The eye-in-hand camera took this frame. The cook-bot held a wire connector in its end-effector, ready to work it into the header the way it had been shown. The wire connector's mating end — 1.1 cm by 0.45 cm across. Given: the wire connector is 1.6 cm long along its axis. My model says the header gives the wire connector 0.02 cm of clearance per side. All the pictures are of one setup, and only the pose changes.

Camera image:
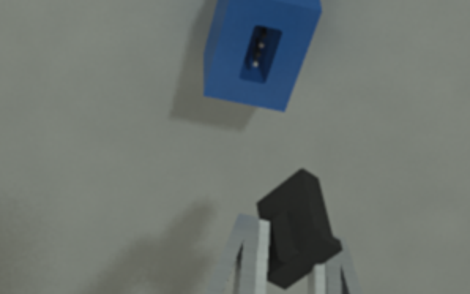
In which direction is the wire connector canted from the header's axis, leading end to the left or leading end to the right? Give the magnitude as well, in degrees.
5 degrees left
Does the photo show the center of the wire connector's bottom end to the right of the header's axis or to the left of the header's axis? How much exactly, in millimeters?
2.8 mm right
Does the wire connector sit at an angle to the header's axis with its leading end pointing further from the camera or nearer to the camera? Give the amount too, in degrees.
3 degrees nearer
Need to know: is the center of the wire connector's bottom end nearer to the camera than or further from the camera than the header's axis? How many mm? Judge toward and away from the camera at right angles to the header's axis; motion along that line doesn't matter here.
14.2 mm further
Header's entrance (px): (260, 55)
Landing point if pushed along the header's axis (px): (280, 118)
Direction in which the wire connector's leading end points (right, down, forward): [-0.16, -0.75, 0.64]

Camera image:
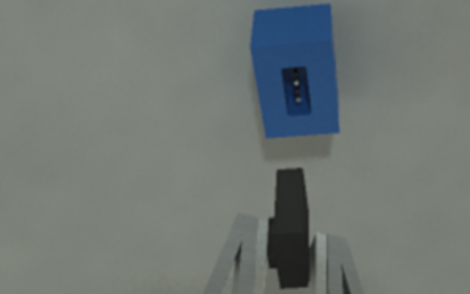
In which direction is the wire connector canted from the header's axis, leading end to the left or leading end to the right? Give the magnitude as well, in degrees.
0 degrees
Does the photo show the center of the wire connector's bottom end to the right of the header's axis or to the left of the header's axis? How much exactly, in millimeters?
0.0 mm
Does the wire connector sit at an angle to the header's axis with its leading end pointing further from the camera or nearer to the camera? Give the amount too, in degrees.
0 degrees
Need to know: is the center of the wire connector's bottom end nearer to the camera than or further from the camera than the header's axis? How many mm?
0.0 mm
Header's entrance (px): (296, 92)
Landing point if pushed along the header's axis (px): (296, 92)
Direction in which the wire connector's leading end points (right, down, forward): [0.02, -0.70, 0.71]

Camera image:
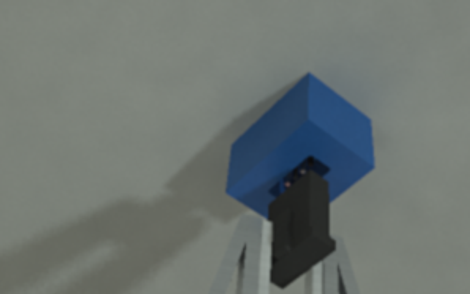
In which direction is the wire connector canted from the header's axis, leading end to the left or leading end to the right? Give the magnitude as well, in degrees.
0 degrees
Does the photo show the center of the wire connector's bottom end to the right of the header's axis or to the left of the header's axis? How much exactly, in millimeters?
0.0 mm
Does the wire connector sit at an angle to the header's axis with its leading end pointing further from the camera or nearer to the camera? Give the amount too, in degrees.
0 degrees
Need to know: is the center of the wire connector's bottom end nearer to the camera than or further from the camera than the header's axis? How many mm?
0.0 mm
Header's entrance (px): (298, 180)
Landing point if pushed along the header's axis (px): (298, 180)
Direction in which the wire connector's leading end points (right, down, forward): [0.02, -0.70, 0.71]

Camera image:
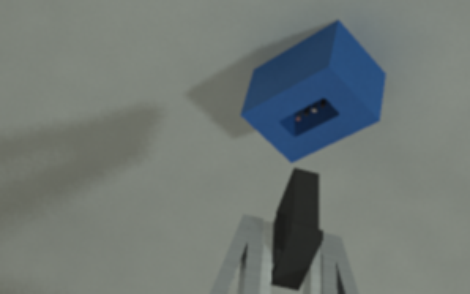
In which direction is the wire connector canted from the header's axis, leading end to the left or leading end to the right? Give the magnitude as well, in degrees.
7 degrees left
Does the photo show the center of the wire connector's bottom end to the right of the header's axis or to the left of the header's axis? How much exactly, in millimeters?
0.7 mm right
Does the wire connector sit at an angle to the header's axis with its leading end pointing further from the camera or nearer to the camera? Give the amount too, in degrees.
7 degrees further
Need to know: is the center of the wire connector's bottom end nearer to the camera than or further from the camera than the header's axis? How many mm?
2.0 mm nearer
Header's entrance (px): (308, 118)
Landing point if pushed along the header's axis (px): (314, 111)
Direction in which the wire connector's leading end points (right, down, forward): [0.02, -0.70, 0.71]

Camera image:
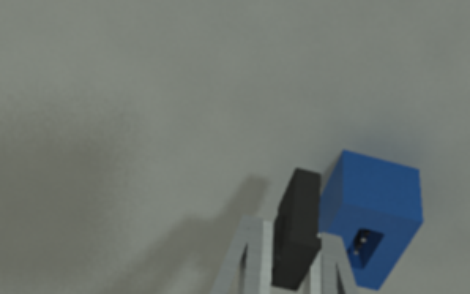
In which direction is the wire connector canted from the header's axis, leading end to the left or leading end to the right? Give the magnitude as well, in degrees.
1 degree right
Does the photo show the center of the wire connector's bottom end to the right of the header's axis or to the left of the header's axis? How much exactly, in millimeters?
11.3 mm left
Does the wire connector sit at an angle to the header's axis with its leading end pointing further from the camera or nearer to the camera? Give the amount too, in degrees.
3 degrees nearer
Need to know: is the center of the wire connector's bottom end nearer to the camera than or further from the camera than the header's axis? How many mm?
17.6 mm nearer
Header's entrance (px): (361, 249)
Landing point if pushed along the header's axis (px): (299, 181)
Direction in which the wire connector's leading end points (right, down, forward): [0.06, -0.78, 0.63]

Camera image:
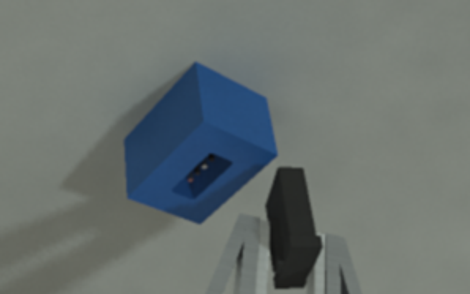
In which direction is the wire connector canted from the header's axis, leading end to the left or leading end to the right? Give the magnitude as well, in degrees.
1 degree right
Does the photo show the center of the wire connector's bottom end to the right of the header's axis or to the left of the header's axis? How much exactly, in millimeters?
13.3 mm right
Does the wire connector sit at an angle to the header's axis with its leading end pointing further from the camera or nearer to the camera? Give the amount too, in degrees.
2 degrees nearer
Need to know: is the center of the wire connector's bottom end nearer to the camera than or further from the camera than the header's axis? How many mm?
2.1 mm further
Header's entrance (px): (201, 177)
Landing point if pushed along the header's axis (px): (280, 172)
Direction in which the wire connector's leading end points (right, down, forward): [-0.15, -0.82, 0.55]

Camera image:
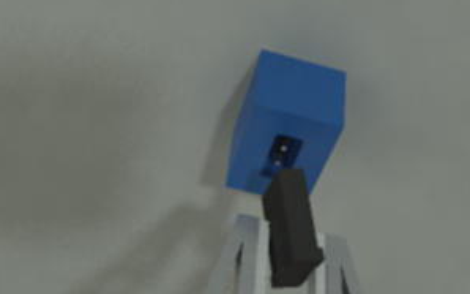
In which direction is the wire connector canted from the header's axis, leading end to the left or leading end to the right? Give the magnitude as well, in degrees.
14 degrees left
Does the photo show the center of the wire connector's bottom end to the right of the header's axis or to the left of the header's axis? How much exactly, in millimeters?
0.4 mm right
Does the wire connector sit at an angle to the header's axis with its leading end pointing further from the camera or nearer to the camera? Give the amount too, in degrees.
15 degrees nearer
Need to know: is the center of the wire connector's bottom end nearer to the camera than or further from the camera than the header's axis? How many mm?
1.8 mm nearer
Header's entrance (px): (281, 158)
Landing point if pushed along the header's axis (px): (284, 151)
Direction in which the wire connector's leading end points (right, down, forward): [-0.16, -0.92, 0.37]

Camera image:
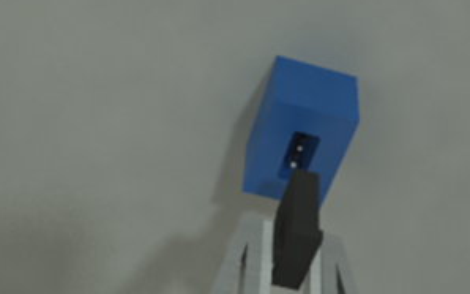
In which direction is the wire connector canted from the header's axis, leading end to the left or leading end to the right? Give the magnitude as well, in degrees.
0 degrees
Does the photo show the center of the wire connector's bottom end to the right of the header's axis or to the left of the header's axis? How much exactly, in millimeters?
0.0 mm
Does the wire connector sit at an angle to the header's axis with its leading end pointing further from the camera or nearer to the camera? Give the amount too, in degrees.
0 degrees
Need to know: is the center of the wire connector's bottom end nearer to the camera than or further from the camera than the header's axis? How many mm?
0.0 mm
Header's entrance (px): (298, 158)
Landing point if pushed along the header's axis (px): (298, 158)
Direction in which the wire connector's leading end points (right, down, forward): [0.02, -0.70, 0.71]
